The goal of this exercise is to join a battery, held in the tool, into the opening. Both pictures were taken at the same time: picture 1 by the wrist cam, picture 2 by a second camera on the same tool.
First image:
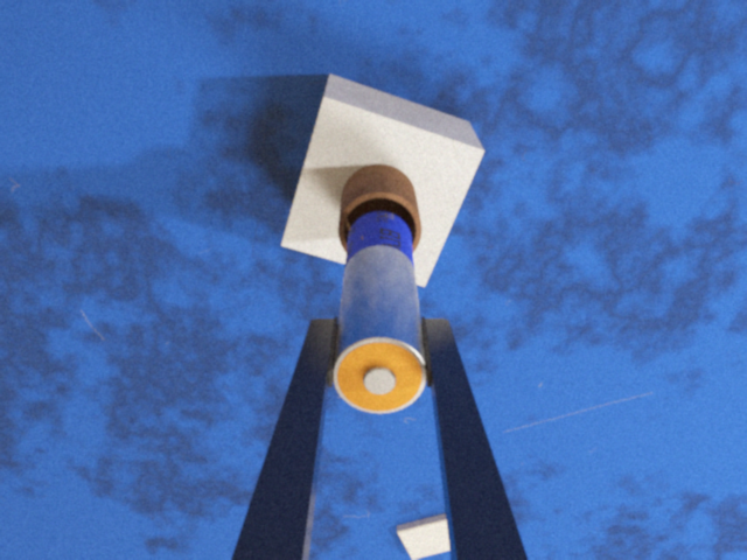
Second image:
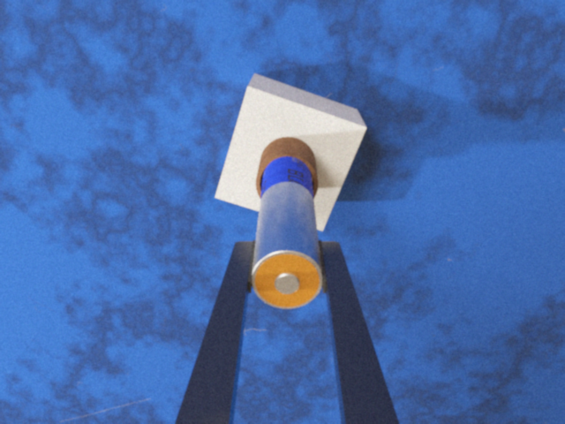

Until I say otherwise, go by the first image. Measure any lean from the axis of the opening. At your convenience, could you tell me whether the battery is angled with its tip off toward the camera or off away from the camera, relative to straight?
Away

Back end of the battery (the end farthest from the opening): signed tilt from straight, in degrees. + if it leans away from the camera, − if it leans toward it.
-2°

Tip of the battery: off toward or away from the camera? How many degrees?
Away, 2°

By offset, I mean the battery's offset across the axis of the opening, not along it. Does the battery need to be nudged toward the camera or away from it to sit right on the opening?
Toward it

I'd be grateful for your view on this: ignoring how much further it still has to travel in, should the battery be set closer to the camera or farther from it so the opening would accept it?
closer
